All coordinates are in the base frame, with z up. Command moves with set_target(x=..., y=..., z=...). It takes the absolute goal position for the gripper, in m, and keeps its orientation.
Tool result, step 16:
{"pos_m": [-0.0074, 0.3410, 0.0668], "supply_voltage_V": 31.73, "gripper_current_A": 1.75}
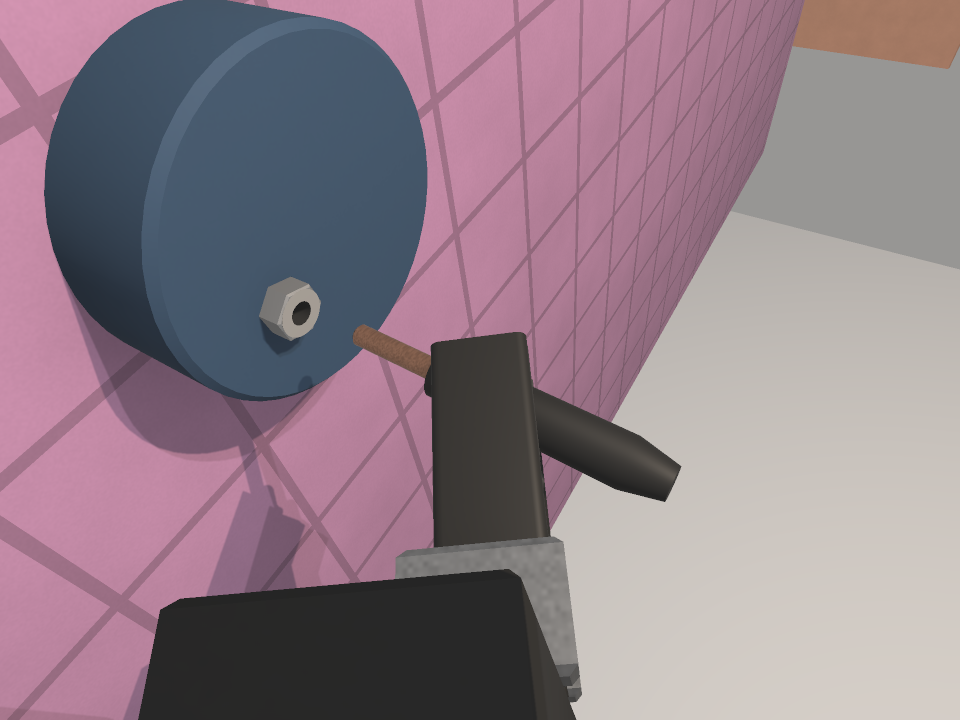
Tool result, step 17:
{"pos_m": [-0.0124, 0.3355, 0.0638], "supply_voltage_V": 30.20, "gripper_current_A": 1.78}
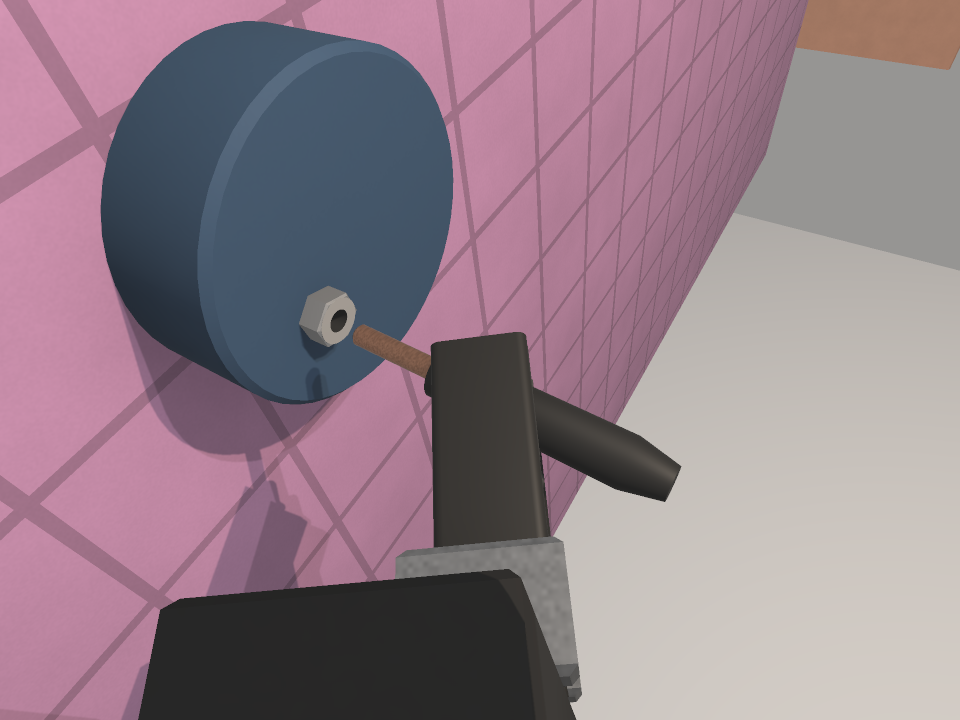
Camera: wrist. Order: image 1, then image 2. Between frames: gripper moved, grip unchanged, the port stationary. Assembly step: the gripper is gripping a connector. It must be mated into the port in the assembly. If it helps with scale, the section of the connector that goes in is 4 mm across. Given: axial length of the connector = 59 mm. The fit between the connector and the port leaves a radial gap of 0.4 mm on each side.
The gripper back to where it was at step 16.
set_target(x=-0.0074, y=0.3410, z=0.0668)
